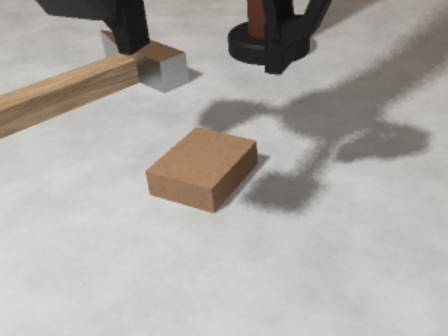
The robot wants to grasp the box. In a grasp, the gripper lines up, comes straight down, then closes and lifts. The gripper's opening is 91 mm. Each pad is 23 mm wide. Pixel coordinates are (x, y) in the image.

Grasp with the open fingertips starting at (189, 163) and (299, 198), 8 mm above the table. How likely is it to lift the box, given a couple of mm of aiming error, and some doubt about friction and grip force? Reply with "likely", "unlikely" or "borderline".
unlikely
